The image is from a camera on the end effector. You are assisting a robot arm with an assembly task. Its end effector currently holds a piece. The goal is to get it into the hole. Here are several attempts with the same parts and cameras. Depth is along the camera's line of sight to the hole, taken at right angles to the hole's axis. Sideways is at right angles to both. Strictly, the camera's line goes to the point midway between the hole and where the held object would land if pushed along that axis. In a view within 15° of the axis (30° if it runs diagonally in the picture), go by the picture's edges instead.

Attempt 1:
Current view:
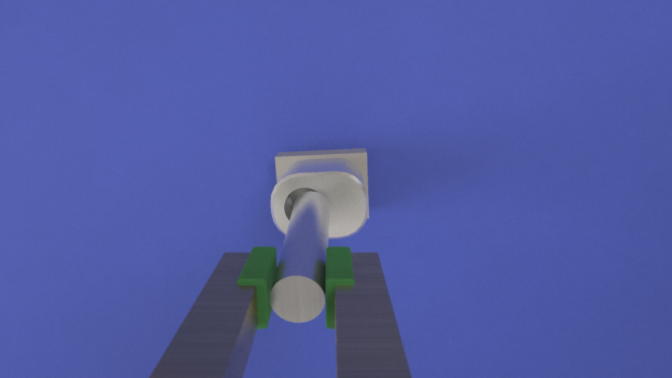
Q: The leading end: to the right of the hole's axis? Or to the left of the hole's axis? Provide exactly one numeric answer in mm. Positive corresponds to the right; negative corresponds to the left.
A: 2.8
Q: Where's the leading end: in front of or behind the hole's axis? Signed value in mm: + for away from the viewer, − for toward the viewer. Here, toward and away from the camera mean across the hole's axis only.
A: -0.7

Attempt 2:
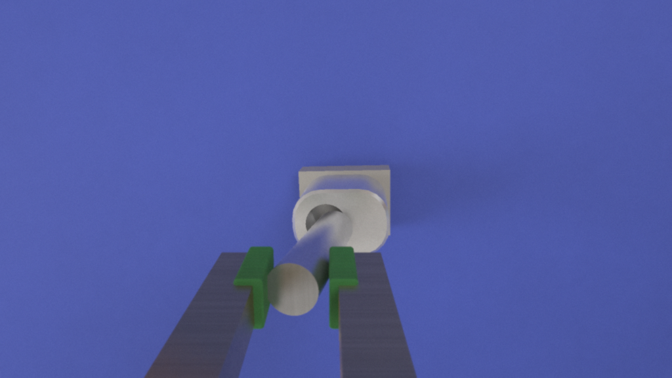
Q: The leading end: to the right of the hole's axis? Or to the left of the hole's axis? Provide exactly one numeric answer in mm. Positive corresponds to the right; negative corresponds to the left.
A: 3.8
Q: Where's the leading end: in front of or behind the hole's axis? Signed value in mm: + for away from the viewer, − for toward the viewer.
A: 0.5

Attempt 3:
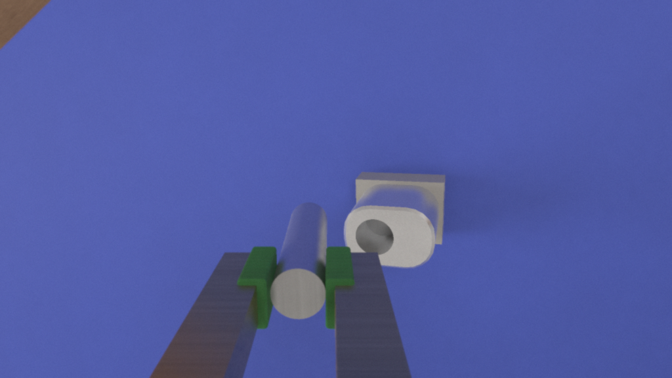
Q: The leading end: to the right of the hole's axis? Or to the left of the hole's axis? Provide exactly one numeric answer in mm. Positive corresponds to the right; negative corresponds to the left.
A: -23.6
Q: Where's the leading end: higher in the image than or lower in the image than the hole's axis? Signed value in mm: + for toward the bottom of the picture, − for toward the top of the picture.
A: -12.3

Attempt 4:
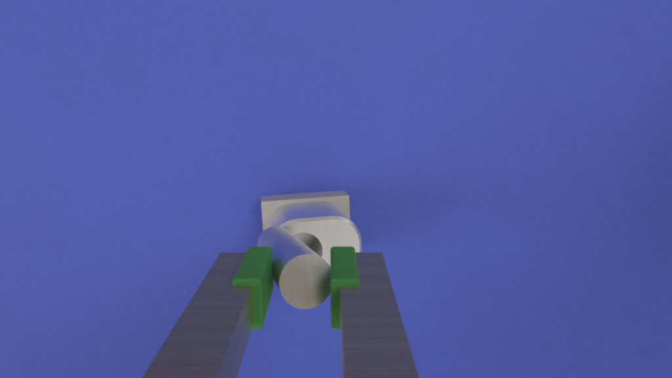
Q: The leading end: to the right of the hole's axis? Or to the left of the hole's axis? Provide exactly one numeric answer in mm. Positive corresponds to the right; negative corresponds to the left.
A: -9.9
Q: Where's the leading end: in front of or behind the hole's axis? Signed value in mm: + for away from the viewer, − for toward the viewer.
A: -7.4

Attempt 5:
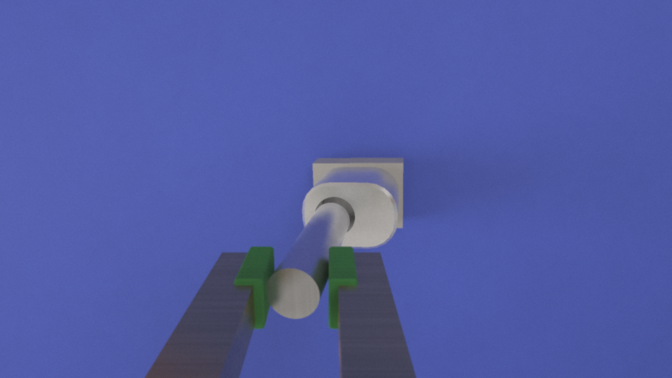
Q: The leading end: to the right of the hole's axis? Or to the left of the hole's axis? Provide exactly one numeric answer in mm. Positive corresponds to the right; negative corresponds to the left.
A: -0.4
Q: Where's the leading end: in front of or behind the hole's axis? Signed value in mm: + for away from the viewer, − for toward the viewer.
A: 0.2

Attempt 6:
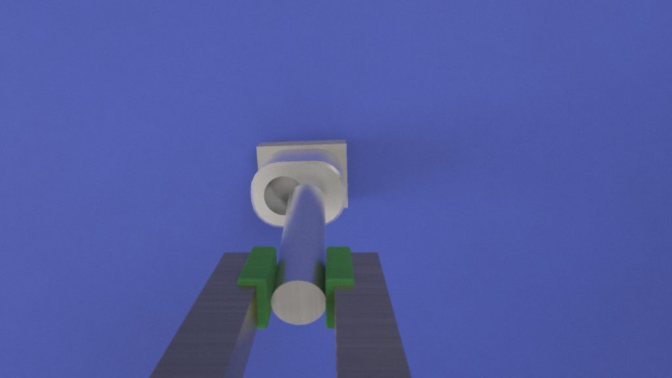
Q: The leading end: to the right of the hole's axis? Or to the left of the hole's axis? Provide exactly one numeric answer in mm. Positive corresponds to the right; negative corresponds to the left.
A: 9.4
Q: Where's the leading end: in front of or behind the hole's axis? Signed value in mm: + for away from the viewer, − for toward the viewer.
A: -2.9

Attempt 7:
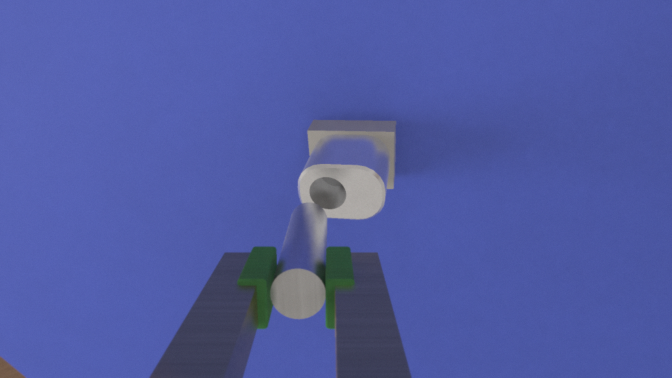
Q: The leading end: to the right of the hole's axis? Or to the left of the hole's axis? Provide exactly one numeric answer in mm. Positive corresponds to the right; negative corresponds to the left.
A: -3.4

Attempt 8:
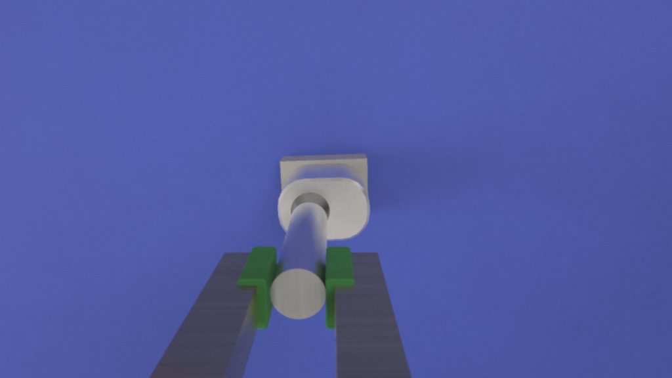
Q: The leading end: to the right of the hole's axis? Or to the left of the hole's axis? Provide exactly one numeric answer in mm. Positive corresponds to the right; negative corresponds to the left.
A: 0.0
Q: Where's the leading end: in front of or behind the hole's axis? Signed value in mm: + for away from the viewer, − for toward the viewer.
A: 0.0
